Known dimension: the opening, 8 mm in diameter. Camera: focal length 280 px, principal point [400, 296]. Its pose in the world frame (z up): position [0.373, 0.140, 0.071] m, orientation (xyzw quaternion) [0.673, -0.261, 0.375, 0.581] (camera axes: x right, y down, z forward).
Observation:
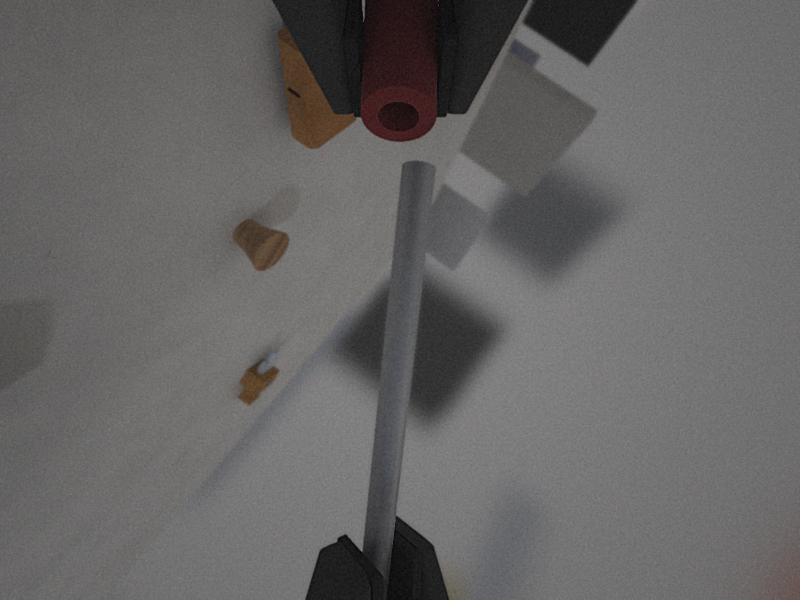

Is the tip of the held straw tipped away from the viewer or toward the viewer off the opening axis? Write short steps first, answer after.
If it were straight, the held straw would be seen about 60° from end-on
It's seen about 71° from end-on
Its rear end leans 71 - 60 = 11° away from the viewer, so its tip points toward the viewer
=> toward
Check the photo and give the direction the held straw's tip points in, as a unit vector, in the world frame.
[0.82, 0.29, -0.49]
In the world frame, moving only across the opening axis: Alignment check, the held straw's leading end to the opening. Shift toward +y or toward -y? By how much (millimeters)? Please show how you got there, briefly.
Move to the right ≈ -4.0 mm, along [0.56, 0.10, 0.82]
Move away from the viewer ≈ 2.0 mm, along [0.14, -0.99, 0.02]
y: -4.0 × 0.1 + 2.0 × -0.99 = -2.4 mm
=> -y, 2.4 mm
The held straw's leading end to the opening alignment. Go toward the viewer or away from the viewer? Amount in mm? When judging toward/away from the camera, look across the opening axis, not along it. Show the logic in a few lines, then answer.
Tip at [418, 167], opening at [398, 117]
Gap along the axis ≈ 11.1 mm
Pushed straight in, it lands at [420, 110]
Its miss has a component of 7.8 px toward the viewer
Scale that way ≈ 3.88 px/mm
Offset = 7.8 / 3.88 = 2.0 mm
=> away, 2.0 mm
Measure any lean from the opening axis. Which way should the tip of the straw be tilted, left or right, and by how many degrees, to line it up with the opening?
Left, 5 degrees
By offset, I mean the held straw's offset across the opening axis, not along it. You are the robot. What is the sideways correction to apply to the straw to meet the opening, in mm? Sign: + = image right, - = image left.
-4.0 mm
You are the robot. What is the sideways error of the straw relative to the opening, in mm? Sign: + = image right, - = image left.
+4.0 mm
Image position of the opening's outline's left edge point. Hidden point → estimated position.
[378, 117]
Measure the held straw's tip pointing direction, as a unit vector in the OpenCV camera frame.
[0.11, -0.99, -0.10]
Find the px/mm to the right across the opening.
5.2
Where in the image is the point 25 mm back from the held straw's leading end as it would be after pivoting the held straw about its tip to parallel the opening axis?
[416, 304]
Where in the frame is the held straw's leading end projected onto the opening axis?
[397, 172]
